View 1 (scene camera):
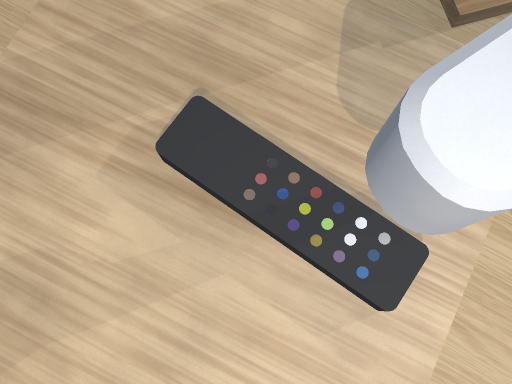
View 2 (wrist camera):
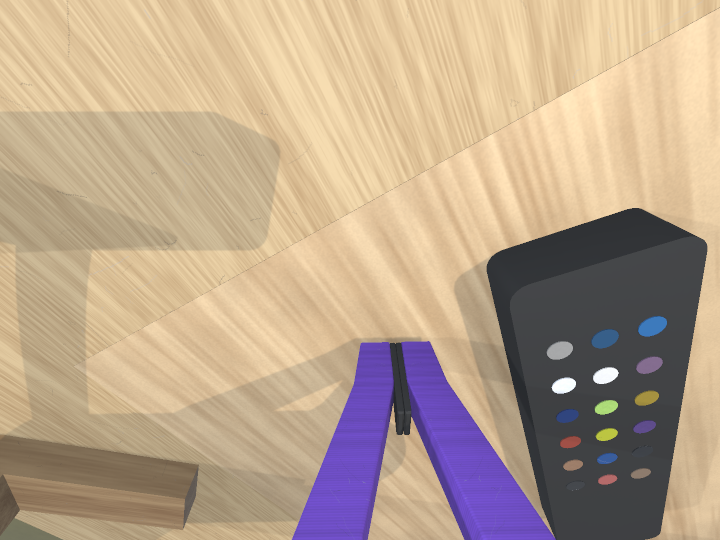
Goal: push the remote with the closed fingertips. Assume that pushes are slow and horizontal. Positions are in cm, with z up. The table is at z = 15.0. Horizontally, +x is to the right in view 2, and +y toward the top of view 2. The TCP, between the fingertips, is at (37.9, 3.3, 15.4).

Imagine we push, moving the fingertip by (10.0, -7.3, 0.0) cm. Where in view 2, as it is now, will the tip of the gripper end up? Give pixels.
(603, 467)

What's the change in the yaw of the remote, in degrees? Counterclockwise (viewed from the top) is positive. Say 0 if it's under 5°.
11
